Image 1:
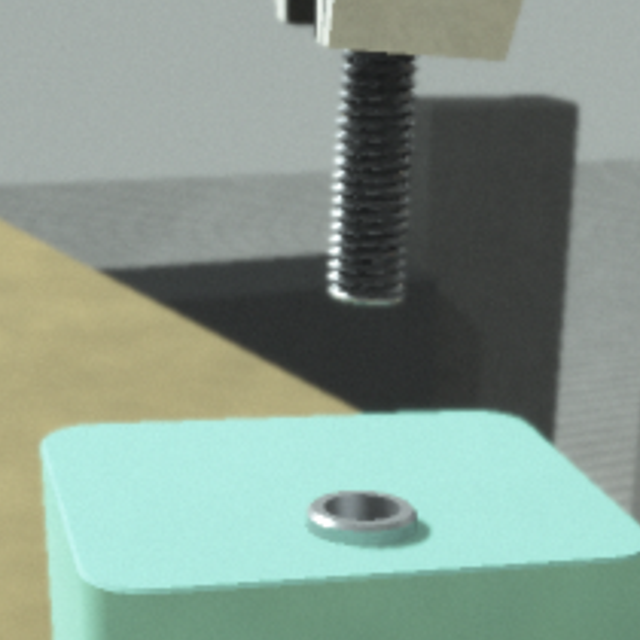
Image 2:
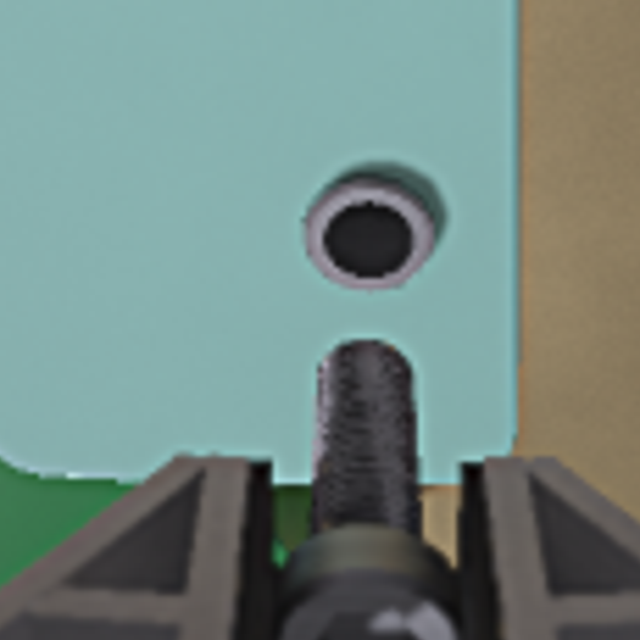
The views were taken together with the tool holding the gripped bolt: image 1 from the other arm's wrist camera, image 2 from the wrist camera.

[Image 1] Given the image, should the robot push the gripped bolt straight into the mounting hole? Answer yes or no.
Yes. It's lined up and straight, so slide it straight in.
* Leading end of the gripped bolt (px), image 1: (366, 295)
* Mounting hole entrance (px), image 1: (362, 507)
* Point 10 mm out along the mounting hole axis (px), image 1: (365, 389)
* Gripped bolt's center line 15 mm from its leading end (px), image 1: (377, 93)
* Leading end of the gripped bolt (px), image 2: (365, 376)
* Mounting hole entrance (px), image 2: (368, 240)
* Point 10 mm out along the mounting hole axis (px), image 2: (367, 313)
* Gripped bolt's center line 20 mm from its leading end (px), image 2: (366, 573)
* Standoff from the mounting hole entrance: 17.5 mm
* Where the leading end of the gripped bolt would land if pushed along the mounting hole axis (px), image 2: (368, 241)
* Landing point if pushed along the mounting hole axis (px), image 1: (361, 506)
